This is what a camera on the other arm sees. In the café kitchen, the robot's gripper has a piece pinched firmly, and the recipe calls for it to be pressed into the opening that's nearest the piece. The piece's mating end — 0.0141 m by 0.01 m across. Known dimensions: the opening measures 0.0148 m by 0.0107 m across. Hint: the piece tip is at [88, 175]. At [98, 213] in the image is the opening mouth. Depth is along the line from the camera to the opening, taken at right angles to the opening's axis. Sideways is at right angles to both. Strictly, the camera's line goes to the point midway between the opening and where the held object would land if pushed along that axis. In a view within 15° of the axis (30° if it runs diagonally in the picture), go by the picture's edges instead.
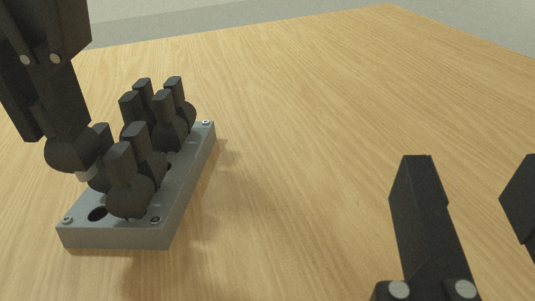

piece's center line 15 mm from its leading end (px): [76, 153]
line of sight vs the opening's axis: 58°
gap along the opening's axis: 28 mm
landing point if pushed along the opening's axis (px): [102, 214]
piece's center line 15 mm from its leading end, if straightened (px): [80, 153]
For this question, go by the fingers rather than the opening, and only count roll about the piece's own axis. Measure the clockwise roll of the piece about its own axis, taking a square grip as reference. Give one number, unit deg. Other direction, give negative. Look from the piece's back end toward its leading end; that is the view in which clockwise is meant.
0
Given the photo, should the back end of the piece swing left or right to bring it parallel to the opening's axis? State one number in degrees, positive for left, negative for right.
-9
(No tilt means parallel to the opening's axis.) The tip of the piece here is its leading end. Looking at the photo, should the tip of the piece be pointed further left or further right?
It should be pointed further left.
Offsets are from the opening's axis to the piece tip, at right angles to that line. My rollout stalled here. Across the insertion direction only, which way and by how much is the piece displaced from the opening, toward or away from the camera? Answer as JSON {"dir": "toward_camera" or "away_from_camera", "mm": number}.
{"dir": "toward_camera", "mm": 2}
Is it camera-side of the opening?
Yes.
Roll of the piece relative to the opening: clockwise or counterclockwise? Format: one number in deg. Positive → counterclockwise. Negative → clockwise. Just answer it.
-3
